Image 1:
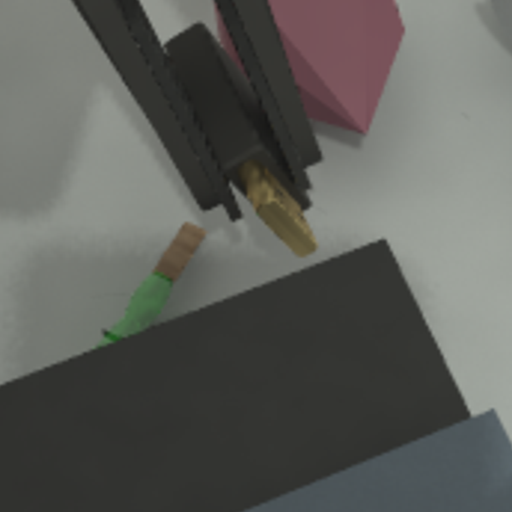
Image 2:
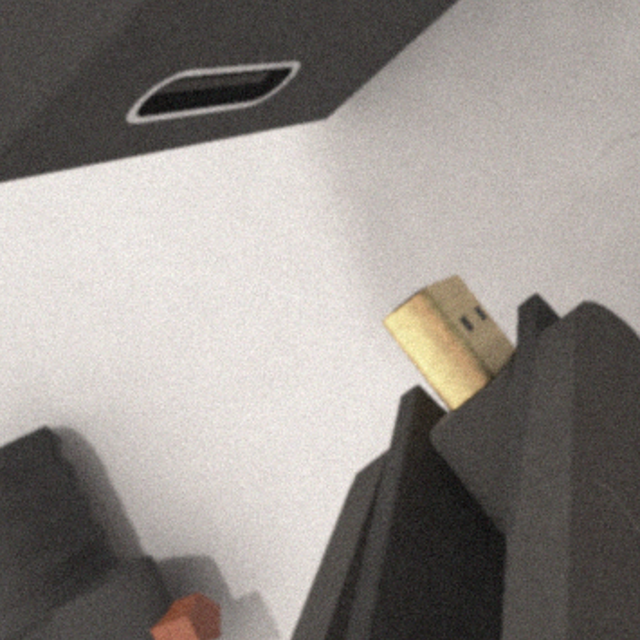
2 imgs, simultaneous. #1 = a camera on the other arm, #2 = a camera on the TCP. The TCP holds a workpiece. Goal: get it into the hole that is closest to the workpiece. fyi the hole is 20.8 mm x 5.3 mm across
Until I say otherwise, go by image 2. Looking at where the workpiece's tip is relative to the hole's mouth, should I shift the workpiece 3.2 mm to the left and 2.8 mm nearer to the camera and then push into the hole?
No. Turn the workpiece 15.6° anticlockwise, as seen from its rear end. Then make that move, and slide it straight in.
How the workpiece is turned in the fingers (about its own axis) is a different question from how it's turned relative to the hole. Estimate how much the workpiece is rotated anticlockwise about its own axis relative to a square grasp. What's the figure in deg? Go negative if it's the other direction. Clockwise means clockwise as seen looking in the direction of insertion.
-10.7
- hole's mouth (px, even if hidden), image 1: [344, 327]
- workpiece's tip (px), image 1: [288, 230]
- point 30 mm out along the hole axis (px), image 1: [281, 190]
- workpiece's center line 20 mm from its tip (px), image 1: [248, 146]
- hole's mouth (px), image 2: [221, 89]
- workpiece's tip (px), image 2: [422, 295]
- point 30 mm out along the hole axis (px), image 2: [430, 369]
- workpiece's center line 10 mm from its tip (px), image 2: [492, 385]
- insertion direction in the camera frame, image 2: [-0.61, -0.79, 0.07]
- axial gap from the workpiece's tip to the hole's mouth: 24.5 mm
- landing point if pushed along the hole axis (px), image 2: [257, 76]
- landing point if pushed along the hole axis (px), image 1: [339, 341]
